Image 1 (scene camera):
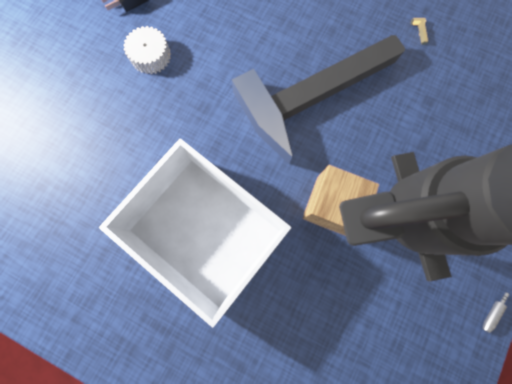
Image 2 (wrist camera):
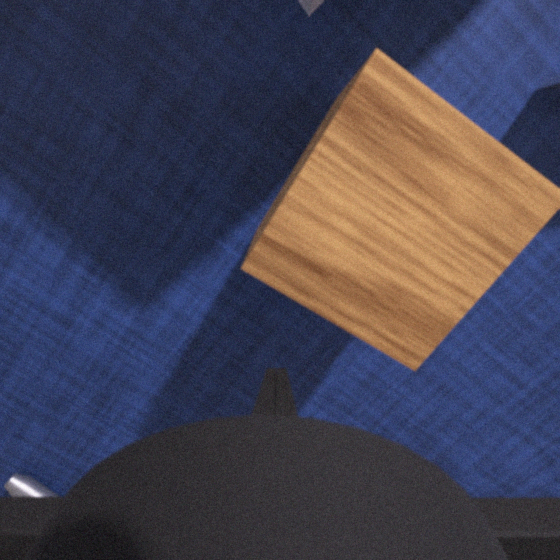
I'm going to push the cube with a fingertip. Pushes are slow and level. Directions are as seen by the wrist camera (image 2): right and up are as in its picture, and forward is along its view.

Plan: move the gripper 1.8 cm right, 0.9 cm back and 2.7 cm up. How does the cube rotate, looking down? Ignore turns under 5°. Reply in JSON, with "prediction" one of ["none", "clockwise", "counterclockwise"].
{"prediction": "none"}

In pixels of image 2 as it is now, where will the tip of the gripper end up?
(344, 282)

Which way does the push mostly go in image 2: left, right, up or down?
up

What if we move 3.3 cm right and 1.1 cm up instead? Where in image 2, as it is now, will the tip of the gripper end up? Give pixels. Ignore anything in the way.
(386, 335)

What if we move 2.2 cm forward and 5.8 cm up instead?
(277, 196)
